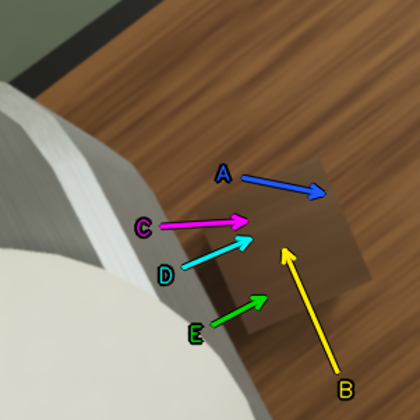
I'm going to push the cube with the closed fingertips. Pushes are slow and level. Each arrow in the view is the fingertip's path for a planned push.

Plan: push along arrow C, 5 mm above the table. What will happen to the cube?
It slides, and turns clockwise by about 15° (seen from above).

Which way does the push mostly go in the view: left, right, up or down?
right

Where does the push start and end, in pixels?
From [162, 226] to [245, 221]
